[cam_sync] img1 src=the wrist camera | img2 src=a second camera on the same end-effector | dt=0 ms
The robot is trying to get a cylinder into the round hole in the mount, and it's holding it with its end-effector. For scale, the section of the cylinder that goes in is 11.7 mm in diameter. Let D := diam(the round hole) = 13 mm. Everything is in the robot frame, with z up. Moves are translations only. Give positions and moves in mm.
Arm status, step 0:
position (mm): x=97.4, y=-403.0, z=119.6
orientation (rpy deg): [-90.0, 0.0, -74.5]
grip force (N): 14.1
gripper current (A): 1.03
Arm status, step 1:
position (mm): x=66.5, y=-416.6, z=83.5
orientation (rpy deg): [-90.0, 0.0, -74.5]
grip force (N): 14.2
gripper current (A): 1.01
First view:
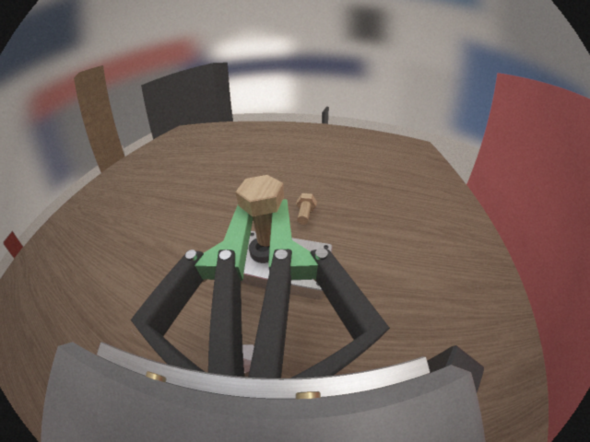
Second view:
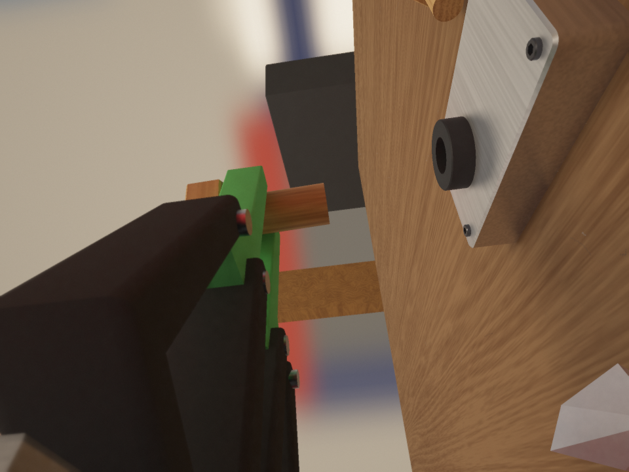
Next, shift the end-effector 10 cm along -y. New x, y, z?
x=66.5, y=-516.6, z=83.5
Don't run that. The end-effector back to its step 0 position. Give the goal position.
x=97.4, y=-403.0, z=119.6
